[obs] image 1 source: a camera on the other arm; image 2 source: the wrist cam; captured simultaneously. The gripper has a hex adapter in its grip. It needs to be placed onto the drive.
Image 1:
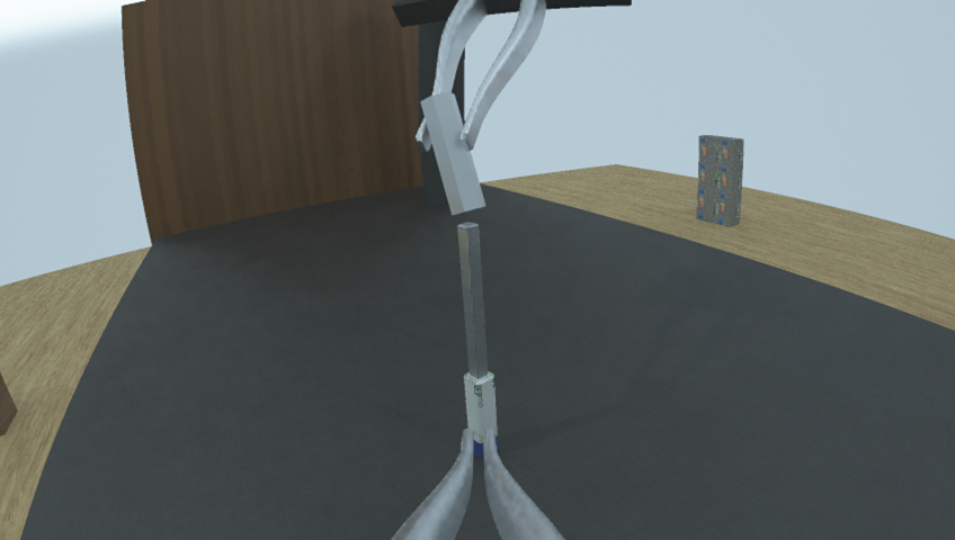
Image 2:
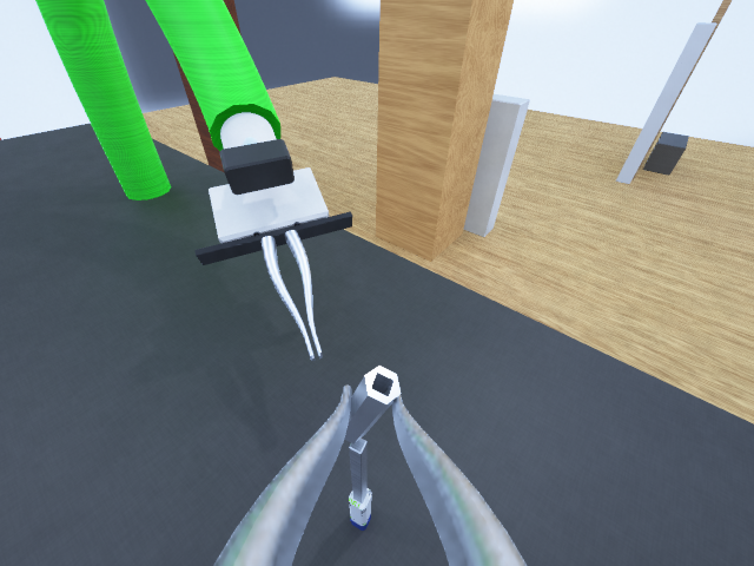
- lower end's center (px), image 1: (469, 211)
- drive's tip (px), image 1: (467, 224)
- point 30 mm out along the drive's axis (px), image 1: (462, 150)
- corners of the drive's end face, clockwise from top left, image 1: (458, 224), (468, 221), (477, 223), (467, 226)
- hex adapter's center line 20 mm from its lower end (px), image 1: (455, 162)
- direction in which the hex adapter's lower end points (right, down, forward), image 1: [0.27, 0.96, 0.12]
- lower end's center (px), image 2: (351, 427)
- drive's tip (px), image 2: (358, 443)
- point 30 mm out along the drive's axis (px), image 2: (356, 411)
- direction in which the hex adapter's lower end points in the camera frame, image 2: [-0.28, 0.65, 0.71]
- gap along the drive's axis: 6 mm
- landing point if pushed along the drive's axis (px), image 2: (351, 433)
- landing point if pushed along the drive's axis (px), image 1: (470, 227)
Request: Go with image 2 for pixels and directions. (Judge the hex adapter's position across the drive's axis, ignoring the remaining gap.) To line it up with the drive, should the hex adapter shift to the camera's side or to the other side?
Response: the camera's side
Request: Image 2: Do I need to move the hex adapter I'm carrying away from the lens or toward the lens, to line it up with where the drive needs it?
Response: I need to move it toward the lens.
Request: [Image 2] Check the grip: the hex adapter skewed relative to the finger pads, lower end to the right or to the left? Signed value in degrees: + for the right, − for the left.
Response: -16
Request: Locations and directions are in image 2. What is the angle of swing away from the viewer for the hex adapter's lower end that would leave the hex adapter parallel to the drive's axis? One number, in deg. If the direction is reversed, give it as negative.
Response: -9
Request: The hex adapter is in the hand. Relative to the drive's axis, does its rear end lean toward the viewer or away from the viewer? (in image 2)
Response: toward
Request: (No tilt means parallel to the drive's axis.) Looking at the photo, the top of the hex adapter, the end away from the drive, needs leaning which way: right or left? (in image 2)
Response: left
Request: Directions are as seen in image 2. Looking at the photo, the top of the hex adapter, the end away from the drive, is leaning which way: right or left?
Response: right
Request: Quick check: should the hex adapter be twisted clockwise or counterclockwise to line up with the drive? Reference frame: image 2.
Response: clockwise
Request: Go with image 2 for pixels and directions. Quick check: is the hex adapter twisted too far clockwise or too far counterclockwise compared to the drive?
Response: counterclockwise
